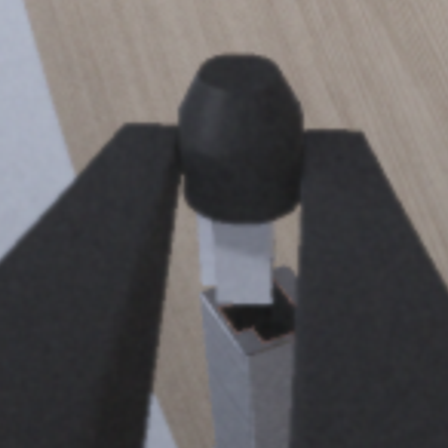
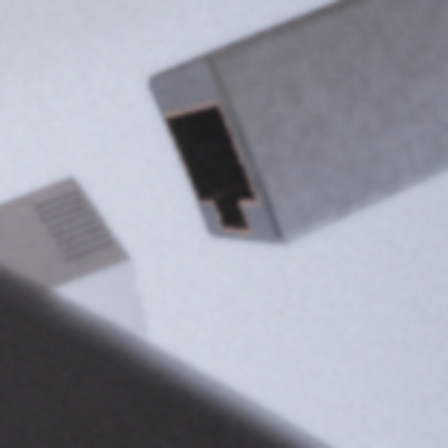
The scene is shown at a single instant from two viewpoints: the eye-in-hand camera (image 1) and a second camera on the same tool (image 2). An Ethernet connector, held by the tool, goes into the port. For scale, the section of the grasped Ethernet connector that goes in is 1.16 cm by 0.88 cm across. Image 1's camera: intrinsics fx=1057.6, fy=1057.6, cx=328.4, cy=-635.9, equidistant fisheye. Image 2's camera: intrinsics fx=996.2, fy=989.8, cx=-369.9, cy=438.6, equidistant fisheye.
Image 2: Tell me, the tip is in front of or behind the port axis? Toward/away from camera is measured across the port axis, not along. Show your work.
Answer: Image 2: tip at (112, 251), port at (208, 156)
Image 1: tip at (247, 276), port at (266, 307)
Let g be the gap along the axis, d the offset away from image 2's camera, and s the offset downward in image 2
s ≈ 3.4 mm
In image 2 it looks 9.1 mm out along the axis: 0.94 g + 0.35 d - 0.01 s = 9.1
In image 1 it looks -2.3 mm across the axis (right is positive): -0.53 d - 0.85 s = -2.3
Solving: g = 10.1 mm, d = -1.1 mm
So: In front
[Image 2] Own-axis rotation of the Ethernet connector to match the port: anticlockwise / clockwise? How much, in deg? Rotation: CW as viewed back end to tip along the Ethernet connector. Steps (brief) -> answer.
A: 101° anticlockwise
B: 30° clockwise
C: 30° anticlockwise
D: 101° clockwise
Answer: Across its tip, its midline runs from (99, 200) to (123, 299)
Matched to the port, that would run from (90, 191) to (132, 310)
So it's rolled about 30° clockwise
So: C
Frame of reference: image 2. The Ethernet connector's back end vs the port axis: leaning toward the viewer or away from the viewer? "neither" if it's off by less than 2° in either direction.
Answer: Away
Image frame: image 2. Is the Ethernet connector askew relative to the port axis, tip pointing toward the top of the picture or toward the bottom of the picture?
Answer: Down
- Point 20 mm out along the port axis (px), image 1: (262, 213)
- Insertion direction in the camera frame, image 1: [0.00, 1.00, -0.04]
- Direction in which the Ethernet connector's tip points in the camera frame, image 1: [0.00, 0.99, -0.11]
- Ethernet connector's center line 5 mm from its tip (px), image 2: (47, 275)
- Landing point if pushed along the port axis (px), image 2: (233, 198)
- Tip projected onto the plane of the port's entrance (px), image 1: (249, 322)
